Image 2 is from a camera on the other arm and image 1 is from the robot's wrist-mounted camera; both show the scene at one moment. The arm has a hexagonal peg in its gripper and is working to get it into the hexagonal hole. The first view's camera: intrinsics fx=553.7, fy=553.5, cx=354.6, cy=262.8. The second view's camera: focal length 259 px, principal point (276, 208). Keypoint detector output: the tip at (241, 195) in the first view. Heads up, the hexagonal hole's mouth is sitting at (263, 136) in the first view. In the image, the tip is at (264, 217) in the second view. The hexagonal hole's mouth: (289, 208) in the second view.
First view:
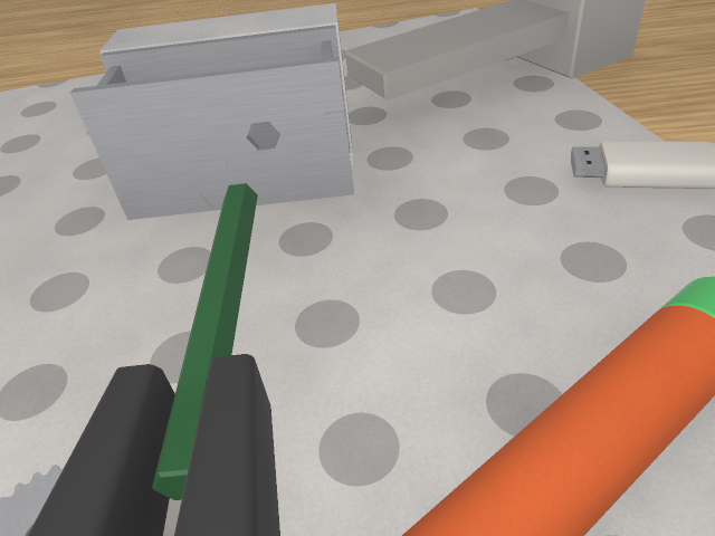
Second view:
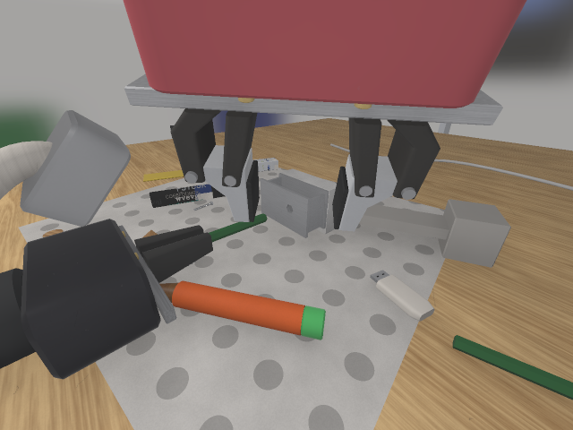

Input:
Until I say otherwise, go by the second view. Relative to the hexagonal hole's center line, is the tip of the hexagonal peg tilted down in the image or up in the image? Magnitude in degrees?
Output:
Down, 1 degree
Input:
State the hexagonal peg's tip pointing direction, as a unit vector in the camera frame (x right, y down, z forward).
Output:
[0.76, -0.27, 0.59]
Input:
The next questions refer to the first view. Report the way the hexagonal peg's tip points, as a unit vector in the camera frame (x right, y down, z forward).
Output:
[-0.05, -0.63, 0.77]
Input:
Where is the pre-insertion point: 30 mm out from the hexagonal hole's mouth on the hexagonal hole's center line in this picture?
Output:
(254, 192)
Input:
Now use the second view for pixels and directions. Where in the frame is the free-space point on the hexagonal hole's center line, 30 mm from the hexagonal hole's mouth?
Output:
(266, 218)
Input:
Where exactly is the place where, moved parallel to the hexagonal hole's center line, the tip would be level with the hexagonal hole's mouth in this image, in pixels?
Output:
(287, 208)
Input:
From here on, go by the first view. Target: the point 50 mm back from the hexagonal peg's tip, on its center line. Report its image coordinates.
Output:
(210, 342)
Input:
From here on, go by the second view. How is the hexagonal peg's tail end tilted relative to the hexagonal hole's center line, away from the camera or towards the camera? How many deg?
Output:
Towards, 1 degree
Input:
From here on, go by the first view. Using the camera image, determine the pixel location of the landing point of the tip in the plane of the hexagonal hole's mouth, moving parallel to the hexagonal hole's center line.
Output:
(251, 140)
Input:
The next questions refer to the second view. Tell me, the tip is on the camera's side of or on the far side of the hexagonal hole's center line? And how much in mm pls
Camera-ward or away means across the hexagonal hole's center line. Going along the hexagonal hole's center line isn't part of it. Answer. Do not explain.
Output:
Far side, 4 mm
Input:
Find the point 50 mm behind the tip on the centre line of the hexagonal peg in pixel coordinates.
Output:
(218, 234)
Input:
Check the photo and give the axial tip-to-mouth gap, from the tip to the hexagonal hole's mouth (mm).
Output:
29 mm
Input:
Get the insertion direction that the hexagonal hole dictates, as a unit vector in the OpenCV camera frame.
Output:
[0.76, -0.29, 0.58]
